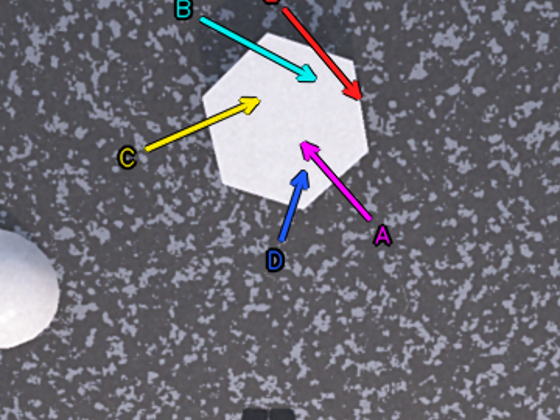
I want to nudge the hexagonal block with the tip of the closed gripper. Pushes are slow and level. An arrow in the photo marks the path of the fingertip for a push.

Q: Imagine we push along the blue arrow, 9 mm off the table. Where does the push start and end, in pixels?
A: From (281, 239) to (303, 173)

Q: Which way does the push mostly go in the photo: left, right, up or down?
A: up

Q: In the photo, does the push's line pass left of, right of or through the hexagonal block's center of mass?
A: Right of it

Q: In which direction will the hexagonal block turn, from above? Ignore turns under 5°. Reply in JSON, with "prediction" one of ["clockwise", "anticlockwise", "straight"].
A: {"prediction": "anticlockwise"}
